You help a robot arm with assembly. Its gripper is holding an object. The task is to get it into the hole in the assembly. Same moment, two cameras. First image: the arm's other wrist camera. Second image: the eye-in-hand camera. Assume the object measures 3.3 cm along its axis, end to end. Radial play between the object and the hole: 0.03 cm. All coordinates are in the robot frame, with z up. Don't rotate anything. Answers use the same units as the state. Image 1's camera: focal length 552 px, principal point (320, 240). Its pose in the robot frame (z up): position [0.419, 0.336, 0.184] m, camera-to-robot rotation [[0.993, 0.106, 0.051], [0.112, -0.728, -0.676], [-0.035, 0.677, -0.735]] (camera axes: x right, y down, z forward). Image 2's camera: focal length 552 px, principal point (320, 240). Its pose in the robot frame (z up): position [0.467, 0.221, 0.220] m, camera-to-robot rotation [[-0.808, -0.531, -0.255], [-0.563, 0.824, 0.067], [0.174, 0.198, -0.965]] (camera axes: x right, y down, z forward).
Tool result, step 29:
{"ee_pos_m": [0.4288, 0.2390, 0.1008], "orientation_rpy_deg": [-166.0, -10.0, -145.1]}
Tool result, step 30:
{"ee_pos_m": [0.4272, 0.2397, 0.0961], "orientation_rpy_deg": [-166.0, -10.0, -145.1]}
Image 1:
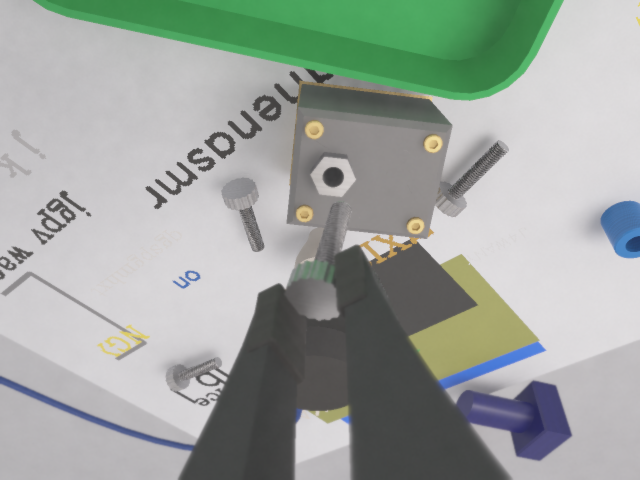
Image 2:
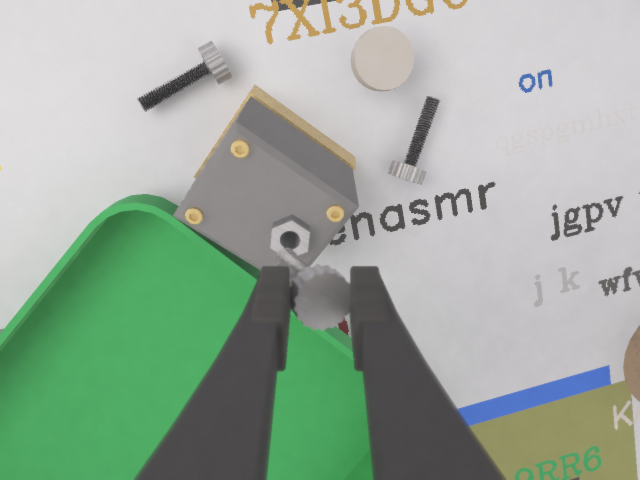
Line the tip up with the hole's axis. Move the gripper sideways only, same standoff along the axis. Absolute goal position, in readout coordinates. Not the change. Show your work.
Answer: Now at [0.4272, 0.2397, 0.0961]
Move by [-0.0022, 0.0024, -0.0008]
x: 0.4272 - 0.0022 = 0.4250
y: 0.2397 + 0.0024 = 0.2421
z: 0.0961 - 0.0008 = 0.0953
Answer: [0.4250, 0.2421, 0.0953]

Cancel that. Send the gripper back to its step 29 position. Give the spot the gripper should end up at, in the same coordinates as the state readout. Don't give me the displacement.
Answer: [0.4288, 0.2390, 0.1008]
